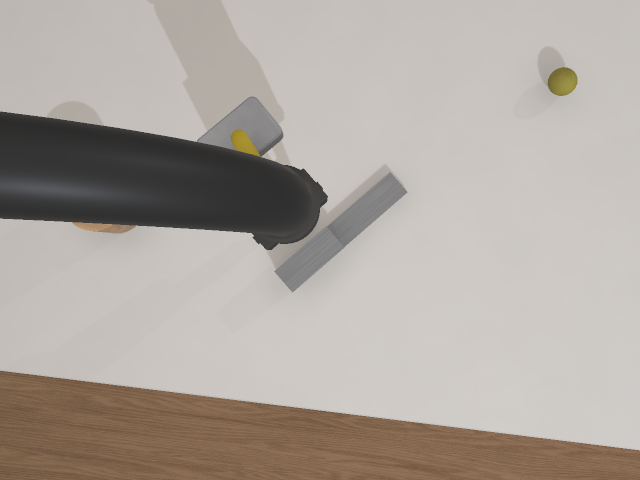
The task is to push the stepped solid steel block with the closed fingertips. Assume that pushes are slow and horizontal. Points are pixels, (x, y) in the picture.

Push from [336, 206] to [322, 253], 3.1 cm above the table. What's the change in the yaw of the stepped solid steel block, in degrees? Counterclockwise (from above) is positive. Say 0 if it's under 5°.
0
